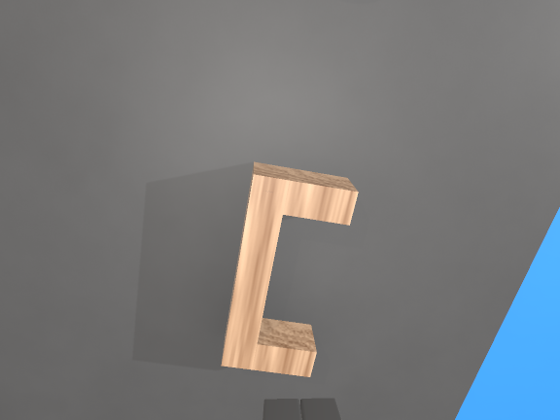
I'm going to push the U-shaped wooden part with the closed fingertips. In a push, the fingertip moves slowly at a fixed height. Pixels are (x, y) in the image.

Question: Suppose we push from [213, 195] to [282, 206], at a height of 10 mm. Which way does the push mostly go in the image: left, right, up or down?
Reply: right

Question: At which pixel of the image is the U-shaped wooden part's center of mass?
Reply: [270, 271]

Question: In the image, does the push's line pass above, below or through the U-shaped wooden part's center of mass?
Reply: Above it

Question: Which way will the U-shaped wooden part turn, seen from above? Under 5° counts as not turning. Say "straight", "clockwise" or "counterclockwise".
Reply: clockwise
